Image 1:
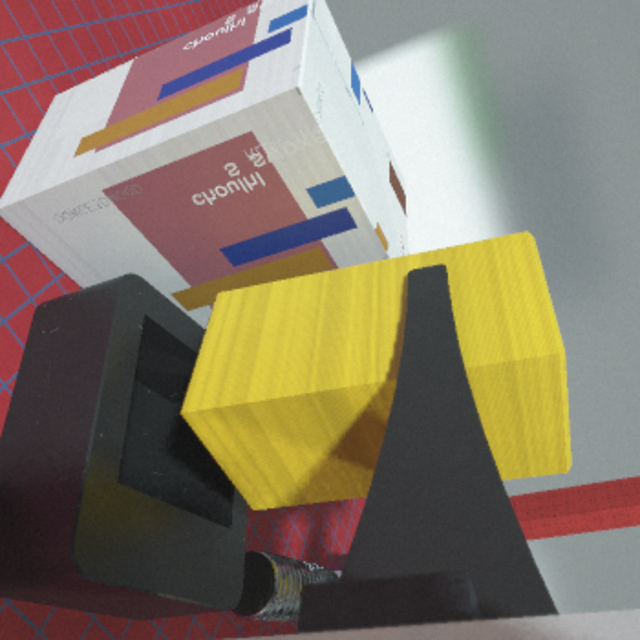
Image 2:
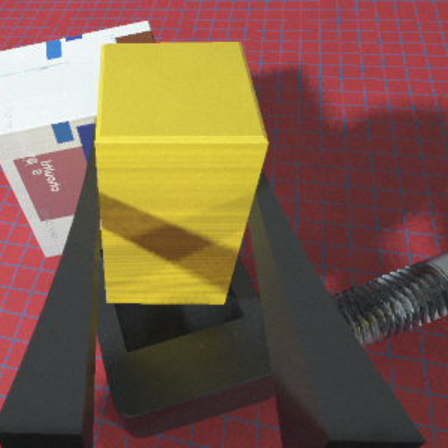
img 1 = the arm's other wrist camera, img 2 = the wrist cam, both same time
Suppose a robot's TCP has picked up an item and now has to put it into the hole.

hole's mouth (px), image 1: [189, 426]
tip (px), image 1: [231, 402]
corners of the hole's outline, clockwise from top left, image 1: [144, 313], [240, 386], [231, 529], [117, 482]
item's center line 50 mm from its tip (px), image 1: [424, 371]
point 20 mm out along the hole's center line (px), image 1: [257, 410]
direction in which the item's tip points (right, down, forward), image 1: [-0.97, 0.16, 0.21]
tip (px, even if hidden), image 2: [162, 255]
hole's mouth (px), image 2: [167, 281]
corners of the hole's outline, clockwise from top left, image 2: [99, 250], [201, 219], [245, 316], [127, 353]
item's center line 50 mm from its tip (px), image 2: [169, 163]
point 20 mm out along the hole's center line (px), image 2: [162, 253]
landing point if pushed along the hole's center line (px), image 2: [164, 271]
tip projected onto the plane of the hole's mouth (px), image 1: [192, 411]
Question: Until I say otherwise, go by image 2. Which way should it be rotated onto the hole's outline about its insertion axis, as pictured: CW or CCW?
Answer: CCW
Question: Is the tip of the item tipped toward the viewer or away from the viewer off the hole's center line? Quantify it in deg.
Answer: toward, 1°
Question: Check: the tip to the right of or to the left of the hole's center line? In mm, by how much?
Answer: left, 0.3 mm
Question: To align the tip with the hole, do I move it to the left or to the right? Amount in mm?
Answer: right, 0.3 mm
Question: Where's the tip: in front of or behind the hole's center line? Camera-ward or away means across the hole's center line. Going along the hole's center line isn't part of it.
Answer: behind
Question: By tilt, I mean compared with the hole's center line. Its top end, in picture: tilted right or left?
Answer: right
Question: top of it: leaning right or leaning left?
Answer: right
